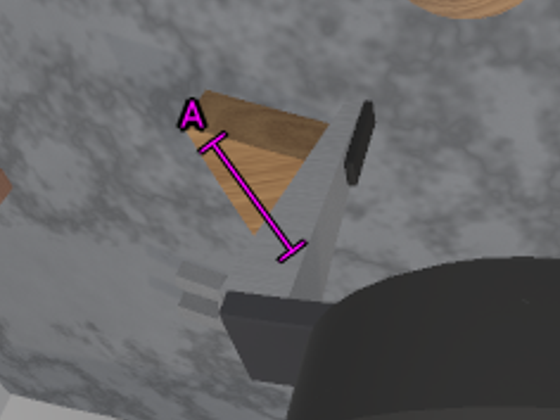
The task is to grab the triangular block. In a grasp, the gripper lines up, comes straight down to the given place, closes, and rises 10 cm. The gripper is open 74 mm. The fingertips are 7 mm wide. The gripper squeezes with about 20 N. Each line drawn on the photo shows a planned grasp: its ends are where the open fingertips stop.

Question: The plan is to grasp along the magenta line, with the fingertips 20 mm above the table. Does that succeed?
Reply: No
